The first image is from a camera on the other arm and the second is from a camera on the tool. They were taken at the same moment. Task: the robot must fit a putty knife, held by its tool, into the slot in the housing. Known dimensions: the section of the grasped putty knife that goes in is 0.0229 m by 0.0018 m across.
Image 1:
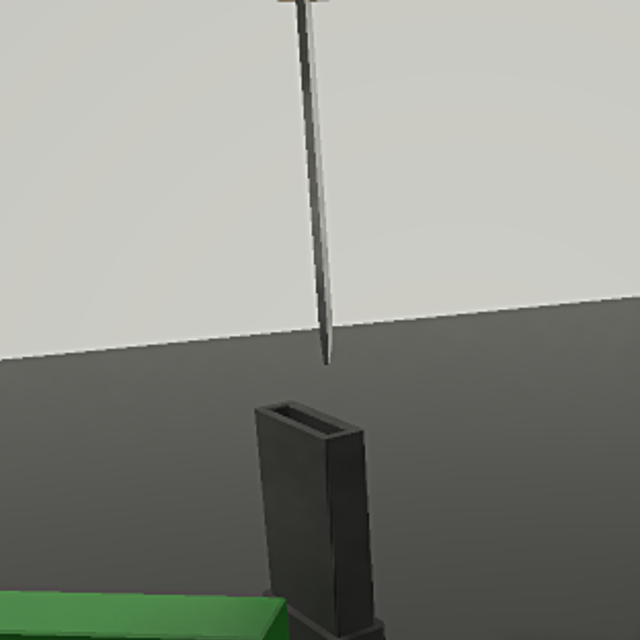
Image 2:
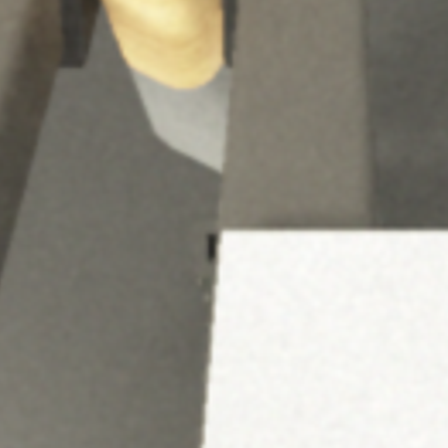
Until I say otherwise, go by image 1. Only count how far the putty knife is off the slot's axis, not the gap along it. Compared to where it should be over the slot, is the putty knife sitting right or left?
right

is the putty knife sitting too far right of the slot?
yes

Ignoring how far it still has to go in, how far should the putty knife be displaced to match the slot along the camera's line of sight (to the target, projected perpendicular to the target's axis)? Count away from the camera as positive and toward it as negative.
-14 mm
